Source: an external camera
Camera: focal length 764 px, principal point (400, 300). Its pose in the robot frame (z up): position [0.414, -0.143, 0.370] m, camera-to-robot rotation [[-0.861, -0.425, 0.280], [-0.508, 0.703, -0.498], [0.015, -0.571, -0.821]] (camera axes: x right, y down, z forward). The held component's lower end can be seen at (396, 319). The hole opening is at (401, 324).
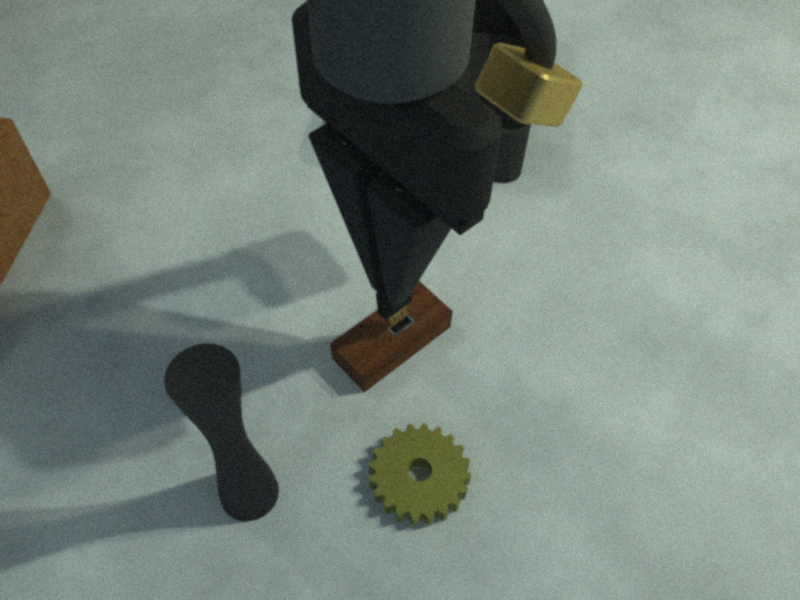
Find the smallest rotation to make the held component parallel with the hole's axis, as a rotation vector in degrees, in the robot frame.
[2, -3, 0]

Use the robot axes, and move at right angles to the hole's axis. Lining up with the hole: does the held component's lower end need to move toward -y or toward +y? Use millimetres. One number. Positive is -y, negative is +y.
3.6

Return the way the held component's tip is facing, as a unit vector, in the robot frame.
[-0.06, -0.03, -1.00]

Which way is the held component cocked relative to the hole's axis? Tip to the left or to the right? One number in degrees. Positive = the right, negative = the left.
4

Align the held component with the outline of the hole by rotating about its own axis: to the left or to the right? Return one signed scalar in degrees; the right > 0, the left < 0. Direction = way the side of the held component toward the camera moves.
0

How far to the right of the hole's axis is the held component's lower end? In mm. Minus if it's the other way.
-2.7

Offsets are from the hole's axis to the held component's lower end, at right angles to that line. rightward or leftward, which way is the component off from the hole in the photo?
leftward

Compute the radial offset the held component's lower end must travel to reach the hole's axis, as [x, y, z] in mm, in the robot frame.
[-1.0, -3.6, 0.0]

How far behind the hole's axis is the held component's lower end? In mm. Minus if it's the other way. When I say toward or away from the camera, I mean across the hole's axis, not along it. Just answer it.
-2.6

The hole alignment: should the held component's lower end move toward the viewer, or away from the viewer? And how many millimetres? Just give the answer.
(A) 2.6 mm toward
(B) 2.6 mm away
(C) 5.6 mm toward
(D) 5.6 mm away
B
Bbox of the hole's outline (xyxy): [389, 315, 412, 333]
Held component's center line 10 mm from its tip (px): (395, 309)
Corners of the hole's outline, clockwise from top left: (389, 328), (406, 315), (412, 321), (395, 333)
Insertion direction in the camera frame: [-0.02, 0.57, 0.82]
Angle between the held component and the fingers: 4 degrees
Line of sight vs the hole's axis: 33 degrees
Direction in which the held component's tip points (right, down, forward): [0.05, 0.58, 0.82]
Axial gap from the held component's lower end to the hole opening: 9.2 mm
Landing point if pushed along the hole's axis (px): (396, 328)
